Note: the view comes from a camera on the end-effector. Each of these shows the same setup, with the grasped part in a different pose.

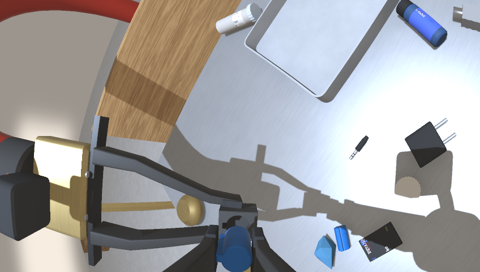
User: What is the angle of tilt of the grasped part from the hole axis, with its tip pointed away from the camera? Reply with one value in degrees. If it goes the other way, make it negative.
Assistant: 0
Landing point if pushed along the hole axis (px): (237, 226)
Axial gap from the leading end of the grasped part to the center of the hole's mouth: 19.0 mm

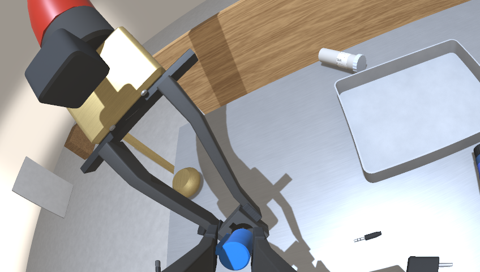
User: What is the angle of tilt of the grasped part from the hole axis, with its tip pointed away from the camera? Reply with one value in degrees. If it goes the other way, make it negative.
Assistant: 3
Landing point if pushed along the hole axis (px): (243, 234)
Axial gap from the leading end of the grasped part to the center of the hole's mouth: 11.0 mm
